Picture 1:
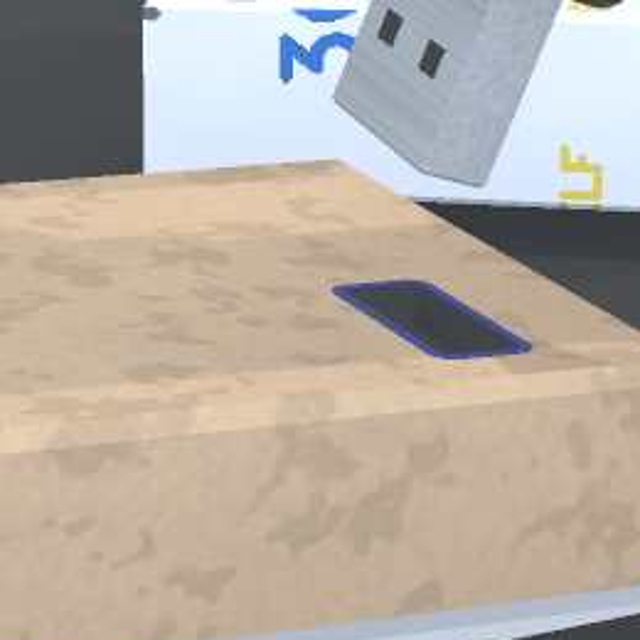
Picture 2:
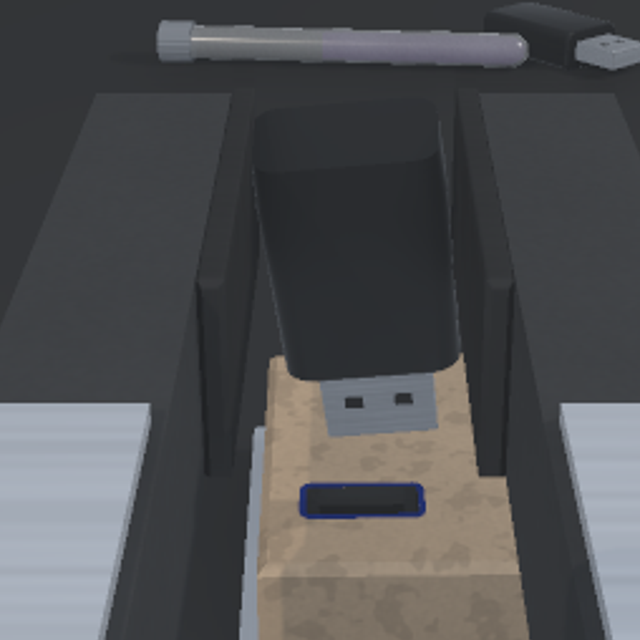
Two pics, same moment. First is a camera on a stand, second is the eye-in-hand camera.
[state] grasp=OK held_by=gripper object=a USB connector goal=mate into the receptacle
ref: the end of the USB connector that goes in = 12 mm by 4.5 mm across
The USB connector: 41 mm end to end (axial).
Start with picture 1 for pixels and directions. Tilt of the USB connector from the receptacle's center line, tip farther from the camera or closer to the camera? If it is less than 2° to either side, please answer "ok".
closer
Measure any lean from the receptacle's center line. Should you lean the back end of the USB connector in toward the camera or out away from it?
toward
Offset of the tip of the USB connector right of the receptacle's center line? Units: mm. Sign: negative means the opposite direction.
-2.3
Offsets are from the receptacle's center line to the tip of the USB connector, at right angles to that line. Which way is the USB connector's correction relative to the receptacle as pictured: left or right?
Right
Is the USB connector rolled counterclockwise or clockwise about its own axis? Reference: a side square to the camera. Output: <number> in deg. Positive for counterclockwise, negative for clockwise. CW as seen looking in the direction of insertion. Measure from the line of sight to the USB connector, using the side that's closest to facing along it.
+33
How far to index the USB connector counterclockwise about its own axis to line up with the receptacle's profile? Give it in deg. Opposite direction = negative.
+1
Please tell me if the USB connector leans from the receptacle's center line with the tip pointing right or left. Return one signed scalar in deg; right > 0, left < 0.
-17
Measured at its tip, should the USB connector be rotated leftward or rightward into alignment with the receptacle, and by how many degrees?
Rightward, 17°
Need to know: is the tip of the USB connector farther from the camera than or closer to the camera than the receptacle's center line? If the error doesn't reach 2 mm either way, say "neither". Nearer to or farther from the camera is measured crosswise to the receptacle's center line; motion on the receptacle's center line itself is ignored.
neither
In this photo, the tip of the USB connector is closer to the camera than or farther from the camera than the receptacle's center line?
farther
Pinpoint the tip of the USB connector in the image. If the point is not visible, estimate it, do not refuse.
(405, 144)
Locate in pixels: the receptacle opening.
(430, 318)
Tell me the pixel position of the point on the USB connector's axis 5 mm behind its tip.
(438, 63)
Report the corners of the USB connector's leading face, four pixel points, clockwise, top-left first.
(328, 99), (392, 116), (485, 191), (419, 174)
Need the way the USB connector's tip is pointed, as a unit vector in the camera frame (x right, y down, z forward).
[-0.34, 0.88, 0.34]
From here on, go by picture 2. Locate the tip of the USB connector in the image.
(382, 419)
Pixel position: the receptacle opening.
(362, 500)
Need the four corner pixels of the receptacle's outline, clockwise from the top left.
(306, 487), (417, 486), (419, 513), (305, 514)
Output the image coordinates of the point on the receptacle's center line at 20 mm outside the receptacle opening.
(362, 345)
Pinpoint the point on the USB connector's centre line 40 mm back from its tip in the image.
(345, 140)
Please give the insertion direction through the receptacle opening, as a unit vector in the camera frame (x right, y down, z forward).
[0.00, 0.91, 0.42]
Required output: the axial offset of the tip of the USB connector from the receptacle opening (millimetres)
9.9 mm
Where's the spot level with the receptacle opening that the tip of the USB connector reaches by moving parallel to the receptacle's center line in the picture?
(382, 493)
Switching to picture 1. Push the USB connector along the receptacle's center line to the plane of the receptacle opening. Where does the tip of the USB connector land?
(391, 308)
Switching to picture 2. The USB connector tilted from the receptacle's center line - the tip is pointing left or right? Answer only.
right
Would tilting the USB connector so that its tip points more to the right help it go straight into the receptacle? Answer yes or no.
no
